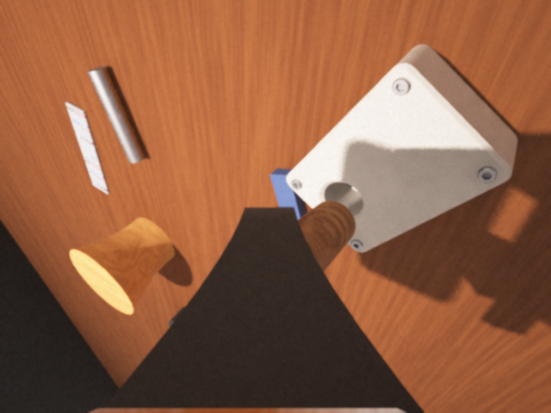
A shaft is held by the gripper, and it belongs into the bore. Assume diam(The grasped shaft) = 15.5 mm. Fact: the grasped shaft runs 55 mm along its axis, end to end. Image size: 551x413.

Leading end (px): (332, 223)
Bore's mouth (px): (341, 201)
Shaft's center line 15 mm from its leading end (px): (313, 241)
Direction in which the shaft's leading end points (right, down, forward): [0.51, -0.32, 0.80]
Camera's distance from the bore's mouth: 14.4 cm
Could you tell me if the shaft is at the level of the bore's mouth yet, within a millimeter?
No
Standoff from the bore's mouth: 26.8 mm
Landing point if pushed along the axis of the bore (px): (362, 181)
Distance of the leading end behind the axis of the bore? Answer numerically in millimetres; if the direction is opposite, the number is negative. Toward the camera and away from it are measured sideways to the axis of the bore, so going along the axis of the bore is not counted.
-14.6
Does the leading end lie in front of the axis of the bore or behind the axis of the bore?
In front
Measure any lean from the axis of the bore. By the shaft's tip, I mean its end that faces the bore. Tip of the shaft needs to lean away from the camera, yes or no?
No
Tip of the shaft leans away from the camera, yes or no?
Yes
